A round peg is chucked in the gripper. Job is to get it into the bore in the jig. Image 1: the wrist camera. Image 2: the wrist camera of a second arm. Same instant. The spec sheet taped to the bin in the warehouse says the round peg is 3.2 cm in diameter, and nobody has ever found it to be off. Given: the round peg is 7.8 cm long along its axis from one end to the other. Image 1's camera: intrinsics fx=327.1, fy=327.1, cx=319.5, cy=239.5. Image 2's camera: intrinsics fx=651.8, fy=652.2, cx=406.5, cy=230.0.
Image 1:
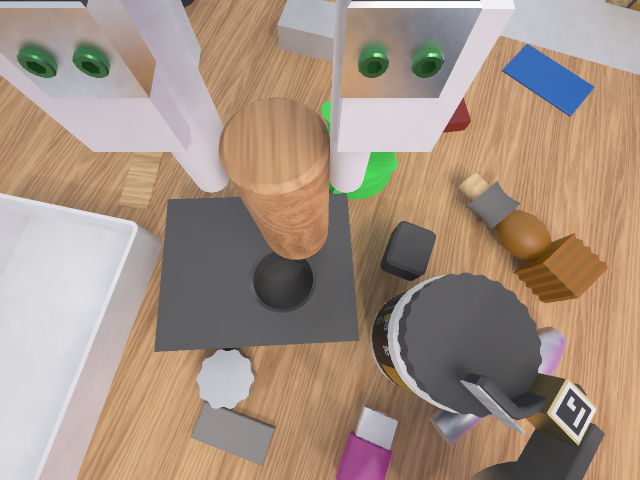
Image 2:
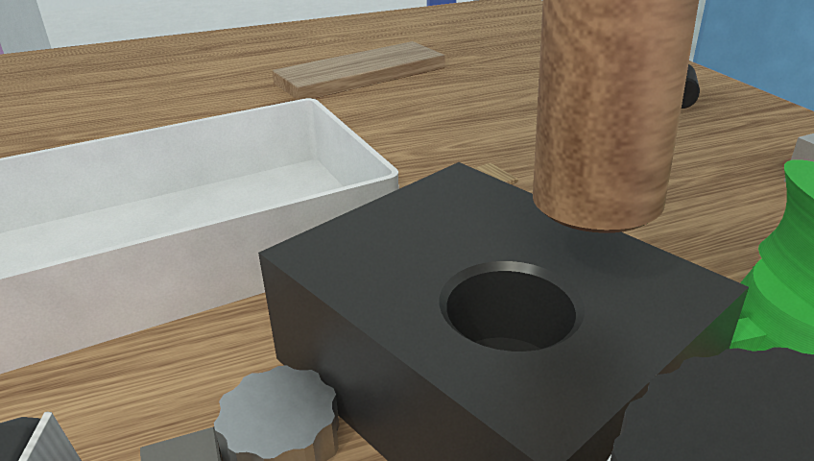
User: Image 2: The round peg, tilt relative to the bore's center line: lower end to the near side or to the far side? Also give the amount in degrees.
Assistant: 2° to the near side
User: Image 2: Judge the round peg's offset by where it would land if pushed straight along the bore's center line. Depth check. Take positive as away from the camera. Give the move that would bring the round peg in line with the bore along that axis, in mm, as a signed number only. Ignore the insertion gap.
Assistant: -11.3
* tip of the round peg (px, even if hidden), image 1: (296, 230)
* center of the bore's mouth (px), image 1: (282, 278)
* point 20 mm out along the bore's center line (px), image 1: (279, 271)
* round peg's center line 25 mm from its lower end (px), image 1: (291, 211)
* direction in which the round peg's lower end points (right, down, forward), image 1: [0.02, 0.30, 0.96]
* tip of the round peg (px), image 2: (596, 205)
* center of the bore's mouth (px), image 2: (510, 302)
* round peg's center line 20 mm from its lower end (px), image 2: (604, 130)
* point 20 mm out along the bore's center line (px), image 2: (515, 238)
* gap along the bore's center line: 25.5 mm
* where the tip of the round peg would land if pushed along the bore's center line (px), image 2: (584, 286)
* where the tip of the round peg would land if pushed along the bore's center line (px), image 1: (298, 244)
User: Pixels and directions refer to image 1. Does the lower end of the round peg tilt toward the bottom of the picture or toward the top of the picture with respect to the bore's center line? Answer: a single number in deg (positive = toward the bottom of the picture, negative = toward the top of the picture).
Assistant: 0
